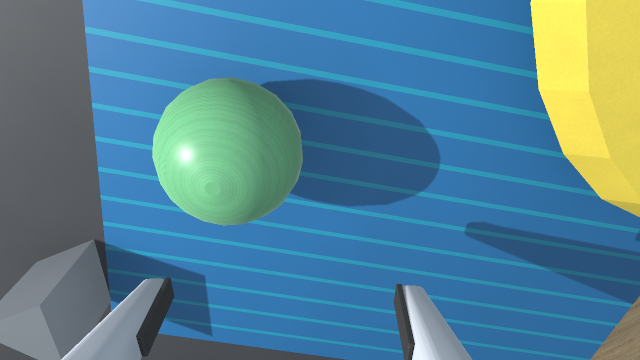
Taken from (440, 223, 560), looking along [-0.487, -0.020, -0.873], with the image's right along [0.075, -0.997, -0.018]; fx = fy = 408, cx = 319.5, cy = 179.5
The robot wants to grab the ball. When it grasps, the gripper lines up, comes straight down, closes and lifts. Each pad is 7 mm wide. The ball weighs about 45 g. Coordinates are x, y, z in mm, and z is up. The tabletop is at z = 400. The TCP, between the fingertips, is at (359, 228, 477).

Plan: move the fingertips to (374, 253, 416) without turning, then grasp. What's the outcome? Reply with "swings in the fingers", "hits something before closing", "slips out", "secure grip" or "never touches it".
secure grip
